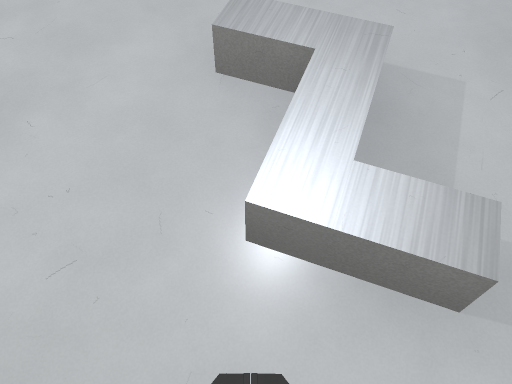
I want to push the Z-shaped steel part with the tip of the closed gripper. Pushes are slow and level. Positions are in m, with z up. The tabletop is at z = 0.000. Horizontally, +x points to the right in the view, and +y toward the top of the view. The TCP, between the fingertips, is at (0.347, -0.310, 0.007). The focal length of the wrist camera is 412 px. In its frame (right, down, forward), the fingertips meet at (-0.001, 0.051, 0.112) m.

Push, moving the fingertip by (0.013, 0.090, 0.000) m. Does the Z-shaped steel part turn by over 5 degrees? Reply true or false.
true
